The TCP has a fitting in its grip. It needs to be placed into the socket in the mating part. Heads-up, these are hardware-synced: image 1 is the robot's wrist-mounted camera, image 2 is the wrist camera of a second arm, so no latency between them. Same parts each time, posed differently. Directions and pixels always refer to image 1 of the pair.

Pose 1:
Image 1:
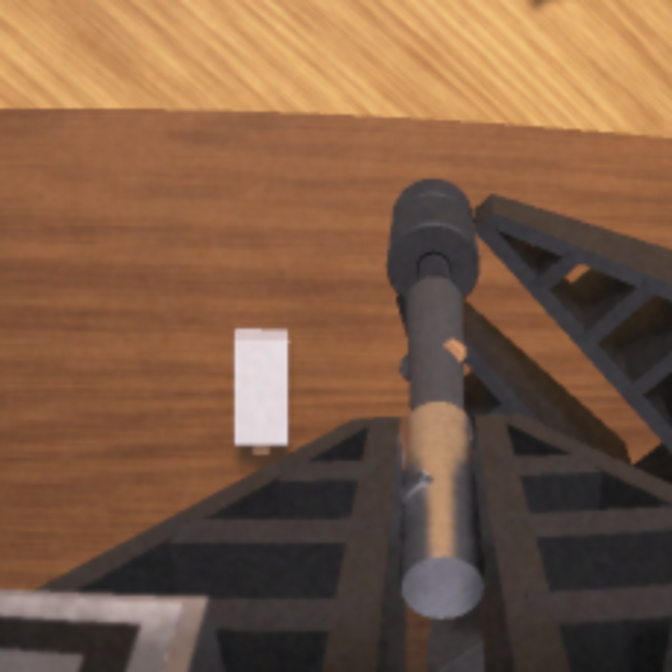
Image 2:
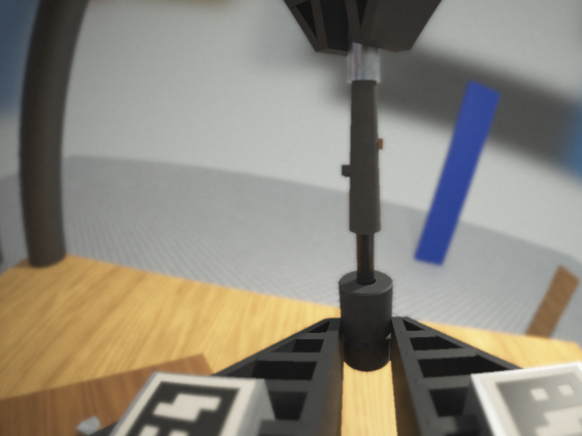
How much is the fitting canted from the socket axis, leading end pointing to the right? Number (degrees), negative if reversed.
0
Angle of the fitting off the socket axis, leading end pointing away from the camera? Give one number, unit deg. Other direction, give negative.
0
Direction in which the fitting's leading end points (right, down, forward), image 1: [-0.05, -0.41, 0.91]
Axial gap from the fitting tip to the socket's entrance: 0.1 mm

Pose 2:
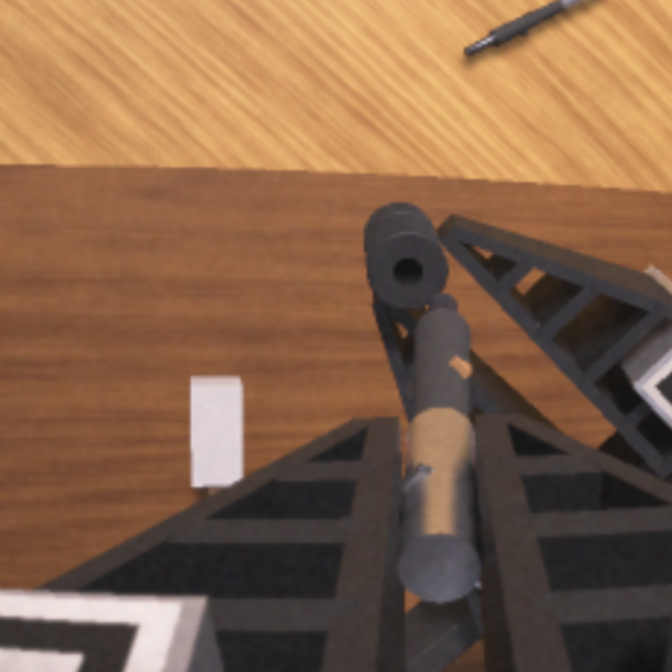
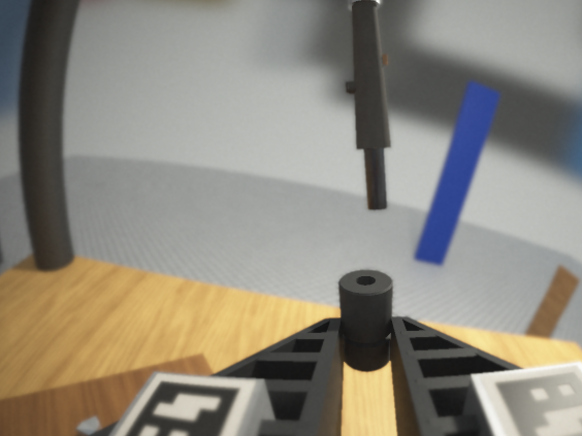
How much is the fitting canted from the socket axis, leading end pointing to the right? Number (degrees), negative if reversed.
6
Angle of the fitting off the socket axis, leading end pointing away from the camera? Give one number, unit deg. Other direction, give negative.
3
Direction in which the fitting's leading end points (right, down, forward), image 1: [-0.03, -0.31, 0.95]
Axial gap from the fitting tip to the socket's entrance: 17.4 mm

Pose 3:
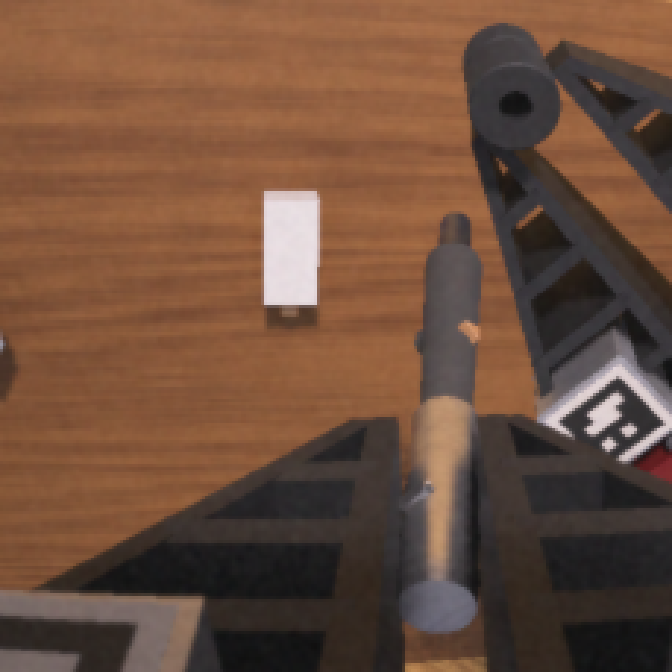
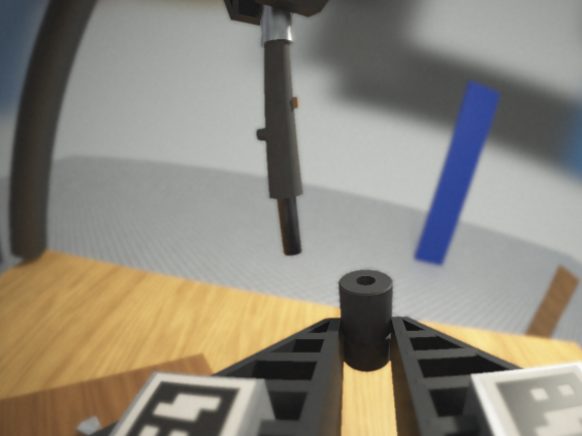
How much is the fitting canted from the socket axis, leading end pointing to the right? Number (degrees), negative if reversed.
3
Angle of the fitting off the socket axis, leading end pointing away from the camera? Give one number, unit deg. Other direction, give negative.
1
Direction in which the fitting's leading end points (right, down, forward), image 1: [0.00, -0.52, 0.85]
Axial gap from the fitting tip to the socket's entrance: 8.8 mm

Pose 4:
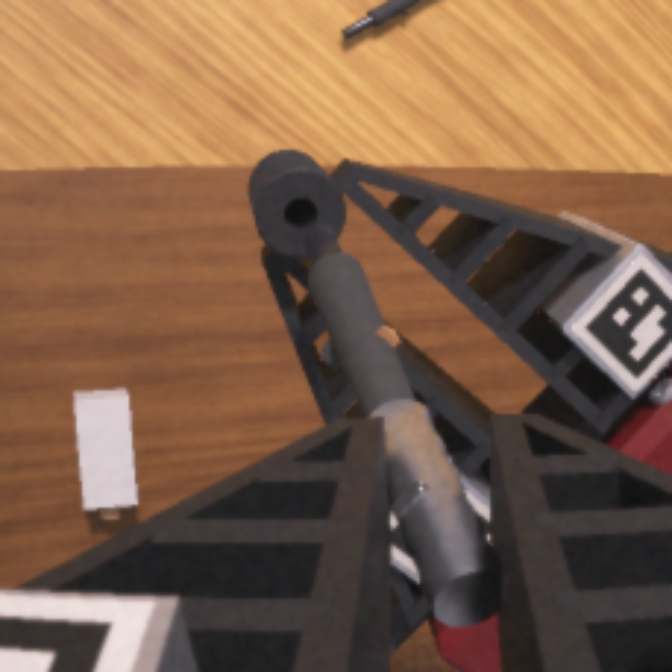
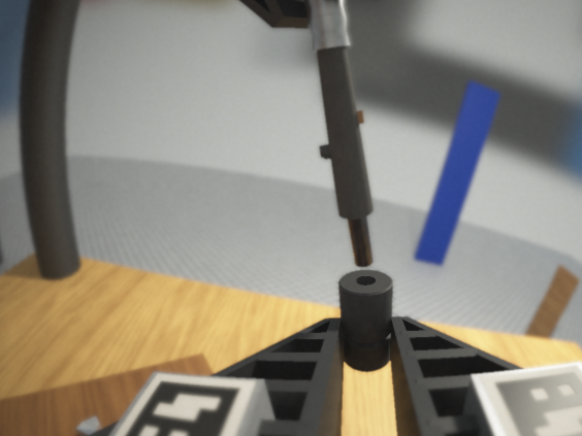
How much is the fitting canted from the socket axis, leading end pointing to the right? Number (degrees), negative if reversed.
-2
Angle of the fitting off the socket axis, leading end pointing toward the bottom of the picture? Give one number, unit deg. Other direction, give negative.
-12
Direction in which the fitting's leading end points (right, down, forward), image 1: [-0.31, -0.49, 0.82]
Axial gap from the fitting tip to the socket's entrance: 5.8 mm
